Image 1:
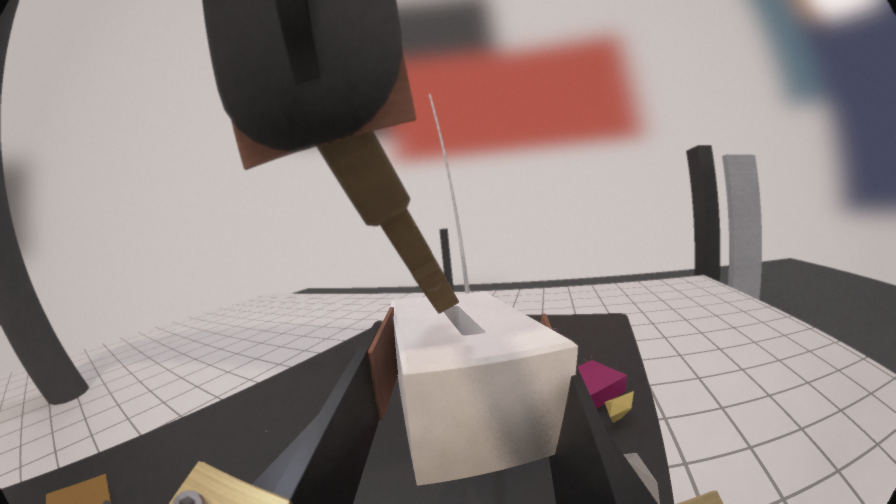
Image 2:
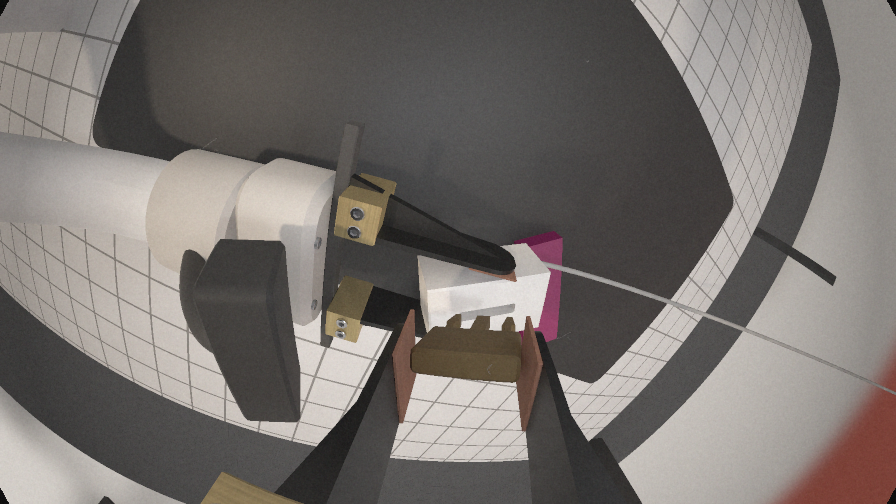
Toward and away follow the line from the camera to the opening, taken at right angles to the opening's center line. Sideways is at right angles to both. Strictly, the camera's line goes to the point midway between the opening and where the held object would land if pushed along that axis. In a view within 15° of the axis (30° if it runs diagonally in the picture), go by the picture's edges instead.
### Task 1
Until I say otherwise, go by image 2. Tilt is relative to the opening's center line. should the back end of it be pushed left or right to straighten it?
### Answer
right
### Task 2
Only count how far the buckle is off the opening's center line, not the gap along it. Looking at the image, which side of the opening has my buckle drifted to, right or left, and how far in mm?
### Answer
Left, 3.1 mm
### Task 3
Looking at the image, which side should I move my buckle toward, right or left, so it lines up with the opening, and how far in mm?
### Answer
Right, 3.1 mm
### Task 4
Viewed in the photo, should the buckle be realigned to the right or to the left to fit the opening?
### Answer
Right
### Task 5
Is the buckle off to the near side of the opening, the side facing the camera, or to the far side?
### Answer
near
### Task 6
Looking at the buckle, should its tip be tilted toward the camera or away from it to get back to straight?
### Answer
toward
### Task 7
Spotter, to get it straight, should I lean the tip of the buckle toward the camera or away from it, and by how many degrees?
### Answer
Toward the camera, 36°
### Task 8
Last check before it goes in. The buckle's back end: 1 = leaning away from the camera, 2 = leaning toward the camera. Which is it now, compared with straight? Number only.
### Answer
2
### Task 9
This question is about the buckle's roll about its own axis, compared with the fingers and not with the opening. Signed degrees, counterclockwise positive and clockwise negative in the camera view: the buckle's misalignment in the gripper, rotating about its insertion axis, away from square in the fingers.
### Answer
2°
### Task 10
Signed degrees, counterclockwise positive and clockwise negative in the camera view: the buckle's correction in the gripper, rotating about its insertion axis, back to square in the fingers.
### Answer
-2°
